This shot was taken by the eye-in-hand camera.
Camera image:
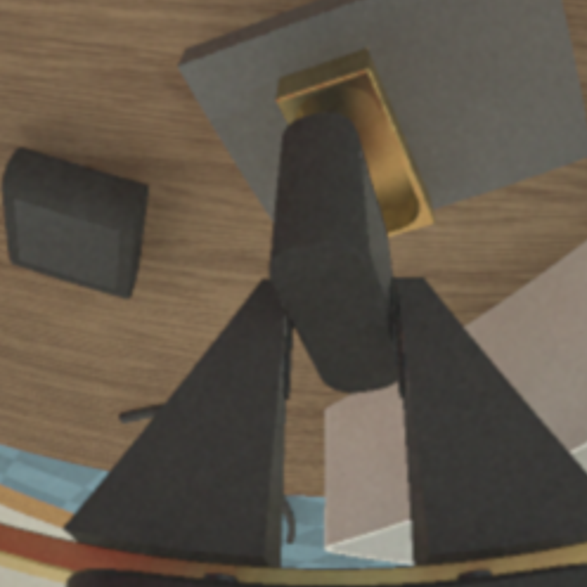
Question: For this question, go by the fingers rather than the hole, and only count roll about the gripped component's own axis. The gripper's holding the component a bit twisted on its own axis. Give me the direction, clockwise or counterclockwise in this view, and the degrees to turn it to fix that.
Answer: Clockwise, 14°

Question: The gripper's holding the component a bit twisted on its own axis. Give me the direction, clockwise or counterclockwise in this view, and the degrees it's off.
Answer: Counterclockwise, 14°

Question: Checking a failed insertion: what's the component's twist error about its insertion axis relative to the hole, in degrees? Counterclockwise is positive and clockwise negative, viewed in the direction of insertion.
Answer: -7°

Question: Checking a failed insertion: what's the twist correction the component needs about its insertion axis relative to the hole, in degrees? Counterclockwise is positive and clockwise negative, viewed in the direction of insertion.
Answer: 7°

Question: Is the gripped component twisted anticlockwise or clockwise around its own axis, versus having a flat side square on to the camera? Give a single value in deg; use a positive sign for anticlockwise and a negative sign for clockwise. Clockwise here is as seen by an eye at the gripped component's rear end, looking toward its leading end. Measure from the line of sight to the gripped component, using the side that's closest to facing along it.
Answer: +13

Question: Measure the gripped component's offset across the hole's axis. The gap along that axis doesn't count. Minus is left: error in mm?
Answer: -7 mm

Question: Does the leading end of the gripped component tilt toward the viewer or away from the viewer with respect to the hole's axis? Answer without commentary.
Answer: Away

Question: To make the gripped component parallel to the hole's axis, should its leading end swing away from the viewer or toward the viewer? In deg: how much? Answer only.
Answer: 3 deg toward
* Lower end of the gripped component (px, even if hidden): x=337, y=192
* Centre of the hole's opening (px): x=361, y=168
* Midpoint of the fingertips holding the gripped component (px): x=342, y=283
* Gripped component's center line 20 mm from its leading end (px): x=339, y=243
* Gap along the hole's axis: 7 mm
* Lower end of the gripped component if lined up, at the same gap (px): x=362, y=185
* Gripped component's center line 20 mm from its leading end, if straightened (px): x=338, y=246
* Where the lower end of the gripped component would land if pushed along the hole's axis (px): x=337, y=175
